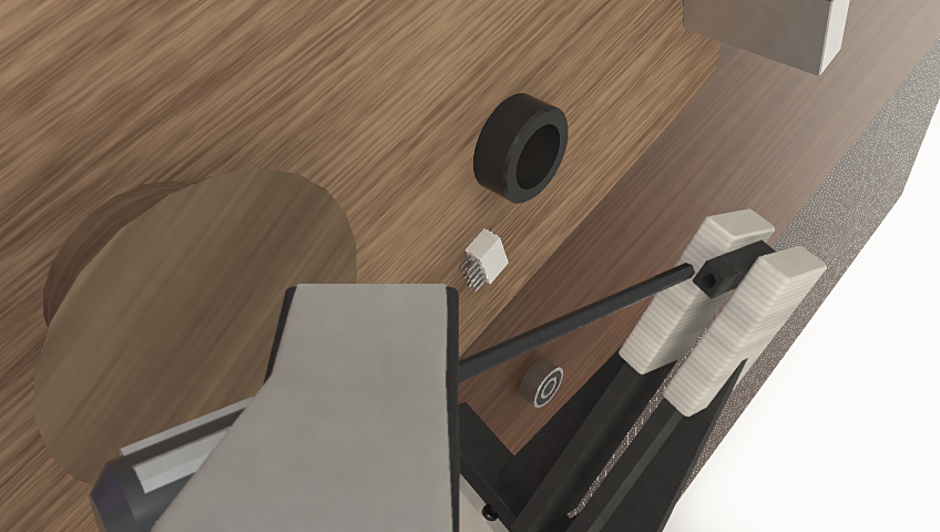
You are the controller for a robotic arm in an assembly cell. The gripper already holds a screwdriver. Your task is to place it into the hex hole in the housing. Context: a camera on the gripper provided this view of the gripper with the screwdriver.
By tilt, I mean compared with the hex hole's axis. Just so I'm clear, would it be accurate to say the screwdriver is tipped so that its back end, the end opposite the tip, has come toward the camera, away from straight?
No
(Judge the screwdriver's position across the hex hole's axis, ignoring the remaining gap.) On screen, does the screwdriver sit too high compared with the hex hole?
Yes
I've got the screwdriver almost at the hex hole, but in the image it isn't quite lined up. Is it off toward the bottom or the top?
top
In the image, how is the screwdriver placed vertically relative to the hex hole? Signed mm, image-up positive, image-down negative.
+3.3 mm
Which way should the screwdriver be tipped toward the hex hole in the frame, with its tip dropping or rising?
dropping
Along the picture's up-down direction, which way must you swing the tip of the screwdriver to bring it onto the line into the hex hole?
Downward
